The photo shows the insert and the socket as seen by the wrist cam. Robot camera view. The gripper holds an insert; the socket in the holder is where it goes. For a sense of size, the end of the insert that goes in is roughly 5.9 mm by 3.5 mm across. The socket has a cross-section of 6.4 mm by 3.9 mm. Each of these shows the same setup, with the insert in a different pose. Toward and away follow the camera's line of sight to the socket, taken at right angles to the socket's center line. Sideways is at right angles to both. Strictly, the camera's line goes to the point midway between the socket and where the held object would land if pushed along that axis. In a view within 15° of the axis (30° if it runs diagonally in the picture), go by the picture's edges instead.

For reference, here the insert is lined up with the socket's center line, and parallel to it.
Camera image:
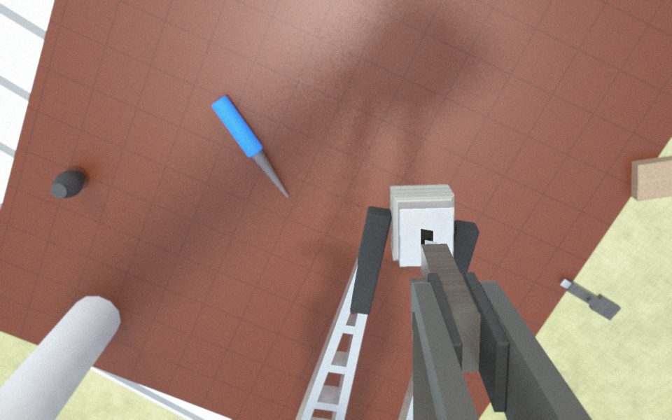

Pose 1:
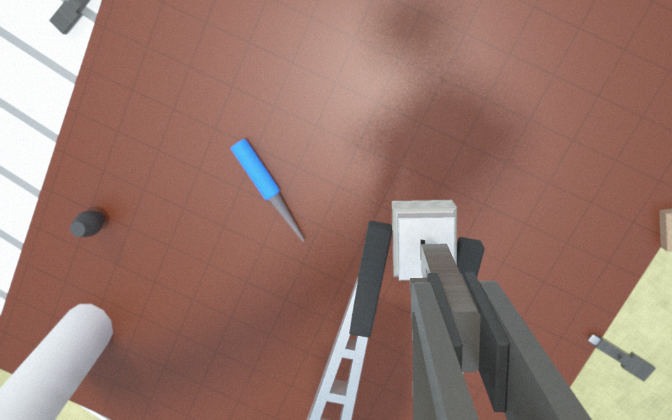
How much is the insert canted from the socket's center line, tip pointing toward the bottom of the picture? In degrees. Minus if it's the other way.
-7

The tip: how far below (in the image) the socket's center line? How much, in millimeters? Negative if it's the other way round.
-0.5

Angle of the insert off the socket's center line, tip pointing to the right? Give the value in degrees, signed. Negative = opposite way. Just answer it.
-3

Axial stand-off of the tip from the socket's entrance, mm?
Can't tell exactly from nearly end-on: probably 0 to 13 mm. A look from the side would settle it.

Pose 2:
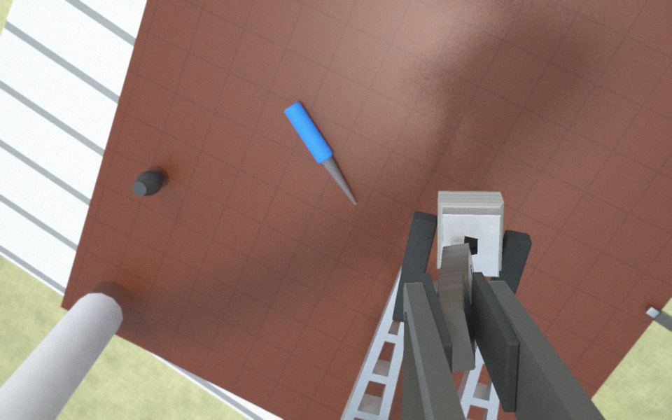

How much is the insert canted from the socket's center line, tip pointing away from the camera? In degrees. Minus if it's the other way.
-1

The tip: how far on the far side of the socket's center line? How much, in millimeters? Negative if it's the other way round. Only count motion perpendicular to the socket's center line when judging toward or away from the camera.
0.3

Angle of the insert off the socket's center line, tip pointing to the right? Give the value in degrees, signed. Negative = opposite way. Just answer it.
2
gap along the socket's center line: 1.4 mm

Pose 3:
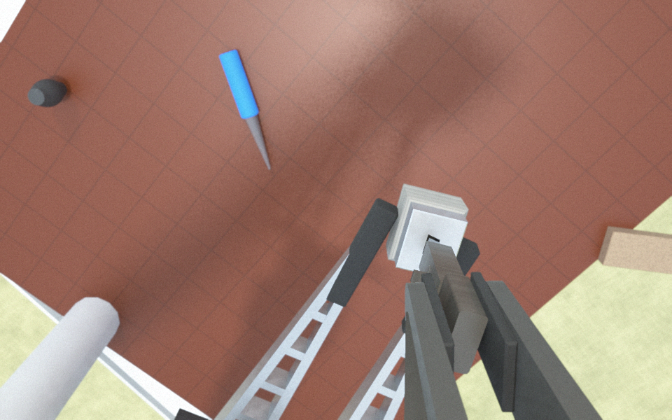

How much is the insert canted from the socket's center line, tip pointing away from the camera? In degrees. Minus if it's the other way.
0

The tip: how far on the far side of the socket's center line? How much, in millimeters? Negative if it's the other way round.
0.0

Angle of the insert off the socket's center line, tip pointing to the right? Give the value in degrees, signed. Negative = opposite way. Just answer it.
0
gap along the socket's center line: 1.9 mm

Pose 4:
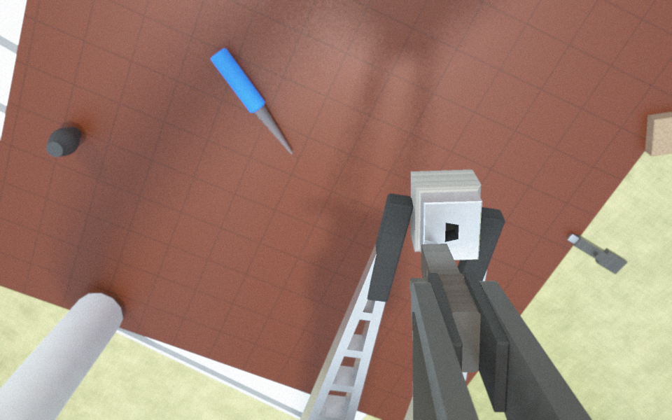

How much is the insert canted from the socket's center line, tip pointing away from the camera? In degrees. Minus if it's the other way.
6

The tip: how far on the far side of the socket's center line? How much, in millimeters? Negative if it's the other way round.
2.4

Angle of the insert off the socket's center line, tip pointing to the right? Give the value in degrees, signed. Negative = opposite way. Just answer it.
-2
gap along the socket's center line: 1.6 mm

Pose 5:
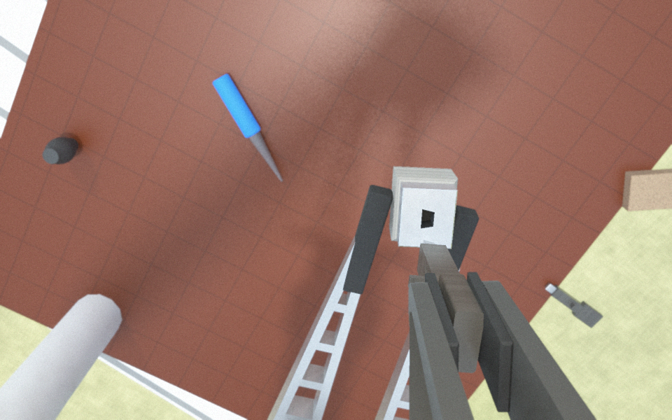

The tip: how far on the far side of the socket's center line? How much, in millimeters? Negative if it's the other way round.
5.1

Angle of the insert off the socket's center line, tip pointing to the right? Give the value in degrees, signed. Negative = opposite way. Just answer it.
-1
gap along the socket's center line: 10.4 mm

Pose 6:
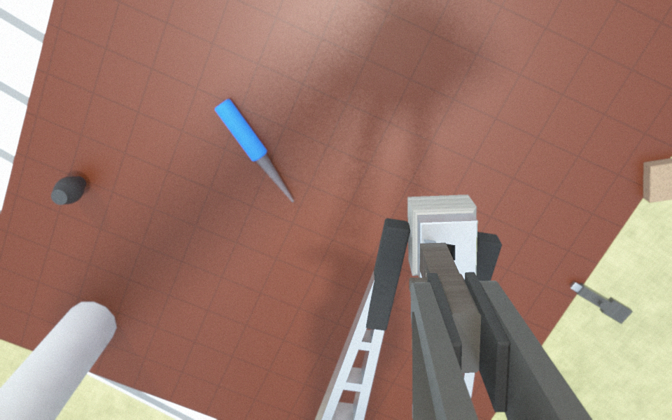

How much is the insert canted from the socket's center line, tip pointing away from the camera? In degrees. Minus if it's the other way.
-1

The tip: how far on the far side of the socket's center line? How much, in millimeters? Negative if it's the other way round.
-3.8

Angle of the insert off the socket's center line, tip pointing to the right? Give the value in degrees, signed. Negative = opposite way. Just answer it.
0
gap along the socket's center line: 0.2 mm

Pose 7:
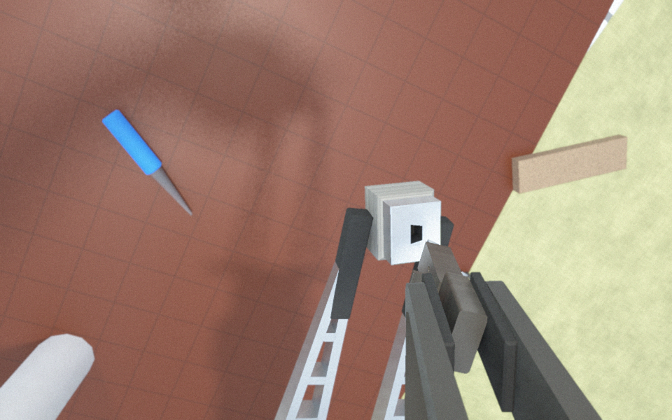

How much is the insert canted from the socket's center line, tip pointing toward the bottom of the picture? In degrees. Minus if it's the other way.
-2

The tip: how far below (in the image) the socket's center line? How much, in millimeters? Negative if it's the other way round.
1.2

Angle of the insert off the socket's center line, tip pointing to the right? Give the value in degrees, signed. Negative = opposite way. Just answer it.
15
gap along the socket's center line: 11.3 mm
